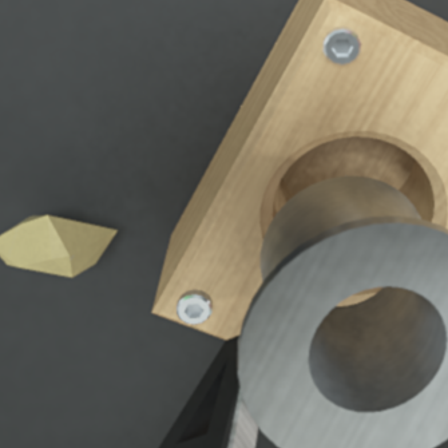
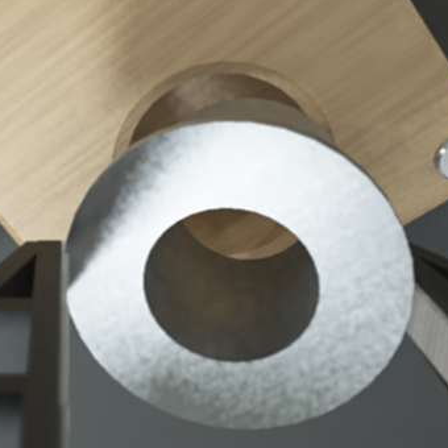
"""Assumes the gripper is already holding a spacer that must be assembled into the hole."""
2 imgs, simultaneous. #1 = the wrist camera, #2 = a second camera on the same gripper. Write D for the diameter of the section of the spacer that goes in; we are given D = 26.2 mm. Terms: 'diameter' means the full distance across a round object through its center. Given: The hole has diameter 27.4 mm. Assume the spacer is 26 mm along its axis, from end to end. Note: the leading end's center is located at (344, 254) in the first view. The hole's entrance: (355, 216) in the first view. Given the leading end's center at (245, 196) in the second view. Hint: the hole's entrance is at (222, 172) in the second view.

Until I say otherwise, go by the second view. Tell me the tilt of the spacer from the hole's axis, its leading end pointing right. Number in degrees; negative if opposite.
8

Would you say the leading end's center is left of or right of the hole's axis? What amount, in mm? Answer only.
right, 2 mm

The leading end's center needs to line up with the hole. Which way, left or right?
left
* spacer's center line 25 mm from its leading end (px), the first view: (378, 347)
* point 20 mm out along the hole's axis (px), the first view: (364, 289)
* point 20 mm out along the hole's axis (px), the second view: (231, 226)
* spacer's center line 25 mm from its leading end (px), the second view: (229, 285)
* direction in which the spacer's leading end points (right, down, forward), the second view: [0.26, -0.41, 0.87]
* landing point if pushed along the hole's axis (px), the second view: (239, 173)
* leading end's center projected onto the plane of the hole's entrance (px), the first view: (341, 222)
